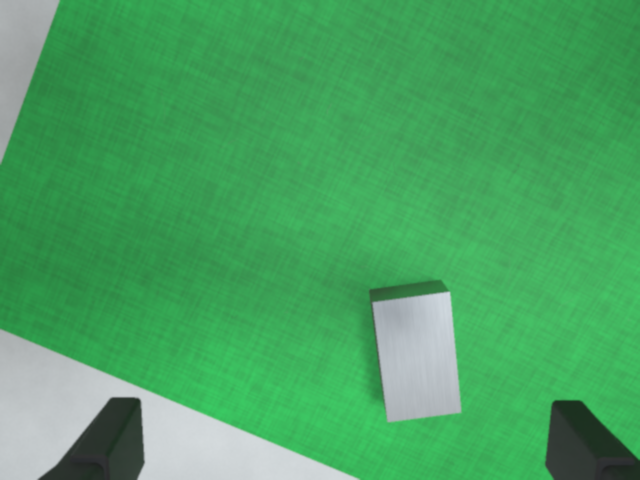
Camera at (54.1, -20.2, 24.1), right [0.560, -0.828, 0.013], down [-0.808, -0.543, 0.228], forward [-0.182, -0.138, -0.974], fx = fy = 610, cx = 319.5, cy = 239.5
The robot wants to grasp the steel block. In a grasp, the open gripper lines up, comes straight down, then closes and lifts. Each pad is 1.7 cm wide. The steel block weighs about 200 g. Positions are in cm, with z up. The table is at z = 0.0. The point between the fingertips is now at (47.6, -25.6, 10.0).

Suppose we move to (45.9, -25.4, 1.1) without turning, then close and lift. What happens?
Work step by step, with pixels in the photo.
Open fingertips: (176, 343) and (434, 345)
Their height above the table: 1.1 cm
Way in: a finger hits the steel block at (440, 328).
Answer: A finger hits the steel block on the way in.

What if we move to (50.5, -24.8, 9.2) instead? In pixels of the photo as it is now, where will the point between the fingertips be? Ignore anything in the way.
(382, 315)

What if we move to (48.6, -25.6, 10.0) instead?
(367, 404)

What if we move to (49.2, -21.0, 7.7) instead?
(240, 263)

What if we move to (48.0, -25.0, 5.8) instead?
(331, 344)
